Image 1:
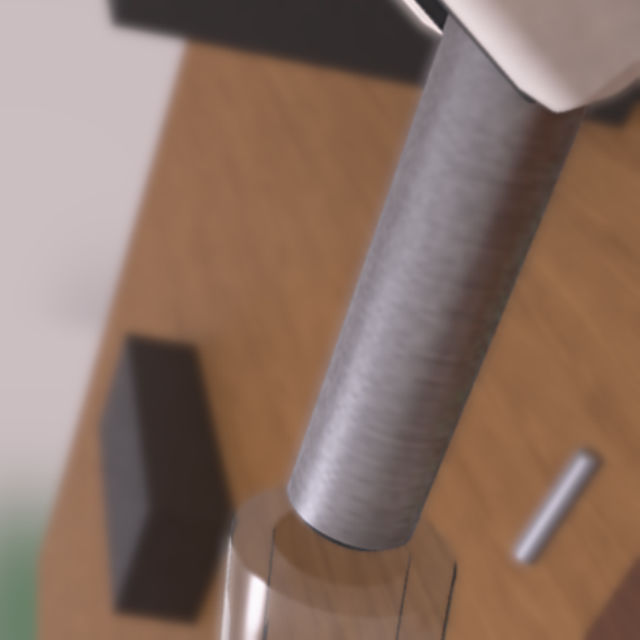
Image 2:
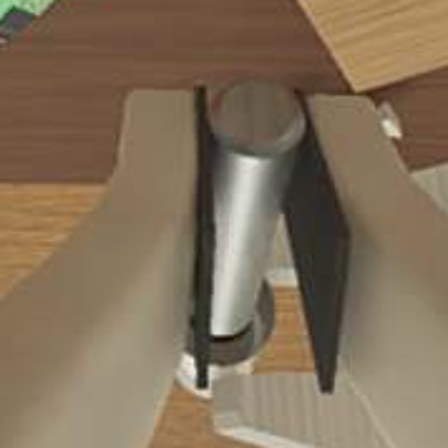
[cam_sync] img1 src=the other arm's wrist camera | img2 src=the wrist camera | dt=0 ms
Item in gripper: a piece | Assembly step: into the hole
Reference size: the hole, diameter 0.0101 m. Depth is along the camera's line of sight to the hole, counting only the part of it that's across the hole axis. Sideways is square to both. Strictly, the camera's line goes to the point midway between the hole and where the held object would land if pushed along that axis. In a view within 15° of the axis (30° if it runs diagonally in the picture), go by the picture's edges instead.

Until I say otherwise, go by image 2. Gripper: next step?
Swing the piece's back end 2° to the left and 10° toward the bottom of the picture, pivoting on its tip. Then guide it straight in.
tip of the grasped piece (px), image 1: (345, 519)
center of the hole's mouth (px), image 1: (340, 543)
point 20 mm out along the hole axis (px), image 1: (372, 301)
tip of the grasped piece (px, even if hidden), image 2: (221, 306)
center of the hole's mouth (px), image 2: (220, 308)
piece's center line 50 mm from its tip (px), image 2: (254, 131)
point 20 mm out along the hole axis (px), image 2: (224, 282)
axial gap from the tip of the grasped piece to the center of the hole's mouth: 2.3 mm
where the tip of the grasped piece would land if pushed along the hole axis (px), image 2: (221, 308)
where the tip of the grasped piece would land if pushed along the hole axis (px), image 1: (341, 544)
